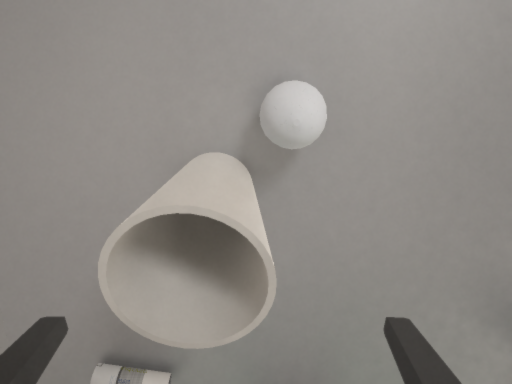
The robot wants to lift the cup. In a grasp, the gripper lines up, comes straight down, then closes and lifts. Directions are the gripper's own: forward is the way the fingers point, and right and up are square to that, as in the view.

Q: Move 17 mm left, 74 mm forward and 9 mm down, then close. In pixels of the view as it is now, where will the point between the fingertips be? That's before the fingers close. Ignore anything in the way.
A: (206, 229)

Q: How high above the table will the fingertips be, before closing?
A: 69 mm

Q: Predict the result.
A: It's held firmly, and lifts cleanly.
